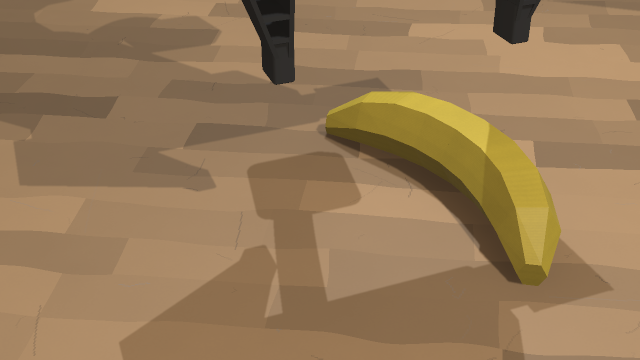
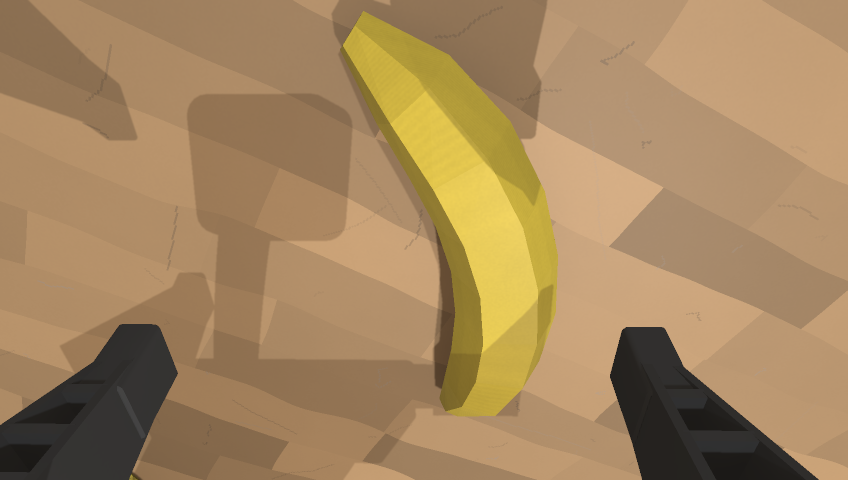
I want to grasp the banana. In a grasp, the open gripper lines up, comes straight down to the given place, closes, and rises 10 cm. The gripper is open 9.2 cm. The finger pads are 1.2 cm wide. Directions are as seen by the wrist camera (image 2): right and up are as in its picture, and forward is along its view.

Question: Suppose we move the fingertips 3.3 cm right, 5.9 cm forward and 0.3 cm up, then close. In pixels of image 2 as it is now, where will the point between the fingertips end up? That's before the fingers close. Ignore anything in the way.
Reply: (504, 304)

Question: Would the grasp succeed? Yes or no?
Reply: Yes

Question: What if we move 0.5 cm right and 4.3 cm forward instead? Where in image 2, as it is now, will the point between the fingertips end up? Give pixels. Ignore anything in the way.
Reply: (417, 320)

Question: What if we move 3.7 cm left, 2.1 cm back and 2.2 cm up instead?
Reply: (164, 246)

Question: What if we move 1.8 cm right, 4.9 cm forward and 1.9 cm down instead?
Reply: (461, 379)

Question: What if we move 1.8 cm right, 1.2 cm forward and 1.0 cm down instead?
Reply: (472, 385)
